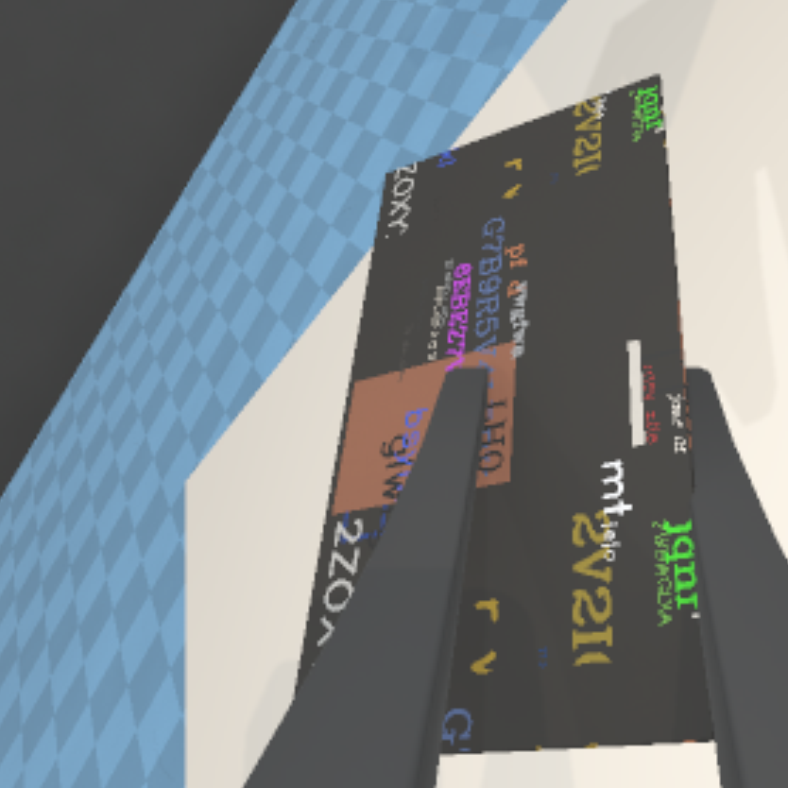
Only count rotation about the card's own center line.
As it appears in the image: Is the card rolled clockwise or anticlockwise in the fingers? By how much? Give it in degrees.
29° anticlockwise
